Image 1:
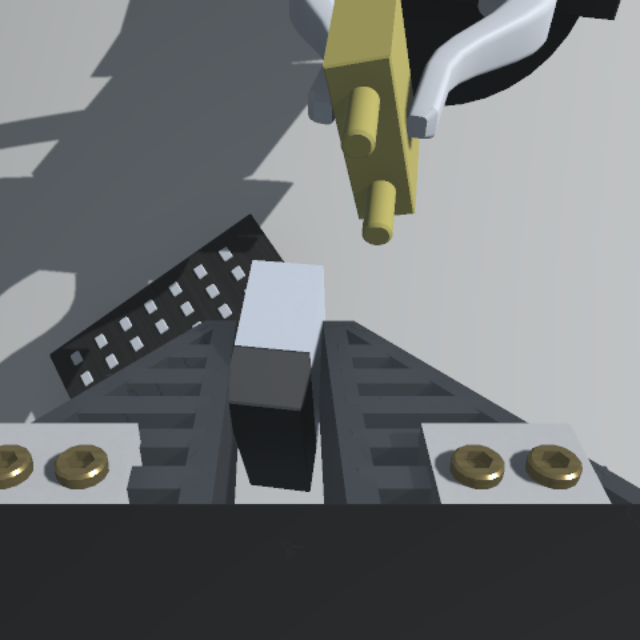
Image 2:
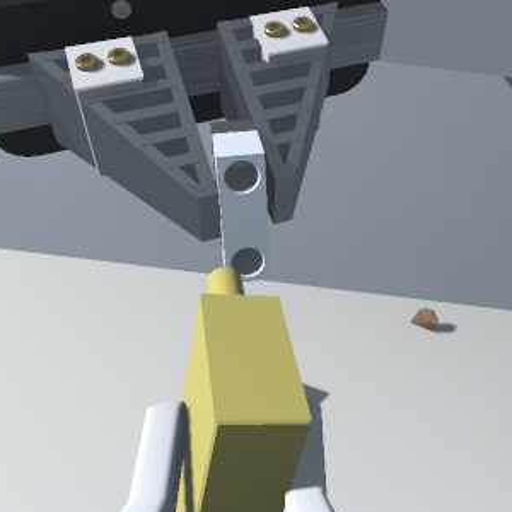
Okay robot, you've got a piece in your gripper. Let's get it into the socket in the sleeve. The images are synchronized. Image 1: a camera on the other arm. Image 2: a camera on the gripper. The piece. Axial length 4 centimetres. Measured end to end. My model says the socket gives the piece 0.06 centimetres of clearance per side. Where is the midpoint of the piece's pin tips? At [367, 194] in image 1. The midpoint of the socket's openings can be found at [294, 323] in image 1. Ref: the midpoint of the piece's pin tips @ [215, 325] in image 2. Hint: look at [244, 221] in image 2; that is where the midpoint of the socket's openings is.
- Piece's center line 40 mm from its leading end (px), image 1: [381, 73]
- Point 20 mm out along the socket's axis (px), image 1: [309, 231]
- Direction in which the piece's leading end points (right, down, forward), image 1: [-0.14, 0.83, -0.54]
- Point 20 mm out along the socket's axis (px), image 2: [254, 264]
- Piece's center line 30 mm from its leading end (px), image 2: [232, 454]
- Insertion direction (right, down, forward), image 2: [-0.17, -0.45, 0.87]
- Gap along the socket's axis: 34 mm
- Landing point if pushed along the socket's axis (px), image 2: [206, 241]
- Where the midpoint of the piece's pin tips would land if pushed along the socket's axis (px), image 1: [348, 340]
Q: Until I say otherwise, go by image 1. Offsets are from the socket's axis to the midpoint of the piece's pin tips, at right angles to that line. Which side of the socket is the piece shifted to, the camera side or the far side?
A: The far side, 3 mm.
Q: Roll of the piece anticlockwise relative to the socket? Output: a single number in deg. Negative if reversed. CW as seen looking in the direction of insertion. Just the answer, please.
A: -12
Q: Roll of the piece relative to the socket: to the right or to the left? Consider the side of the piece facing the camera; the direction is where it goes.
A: Left
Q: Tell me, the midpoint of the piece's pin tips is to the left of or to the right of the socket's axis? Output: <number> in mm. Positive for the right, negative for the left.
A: 10
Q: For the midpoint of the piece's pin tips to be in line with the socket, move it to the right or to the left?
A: Left
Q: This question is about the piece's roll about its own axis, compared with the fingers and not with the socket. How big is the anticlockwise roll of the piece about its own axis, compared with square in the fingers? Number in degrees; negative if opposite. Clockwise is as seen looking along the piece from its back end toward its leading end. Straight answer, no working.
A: -12
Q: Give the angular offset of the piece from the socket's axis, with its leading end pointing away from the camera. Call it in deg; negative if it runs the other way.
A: -6
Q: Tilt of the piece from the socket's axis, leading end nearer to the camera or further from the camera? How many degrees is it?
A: Nearer, 6°
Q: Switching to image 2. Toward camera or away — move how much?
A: 4 mm toward the camera.
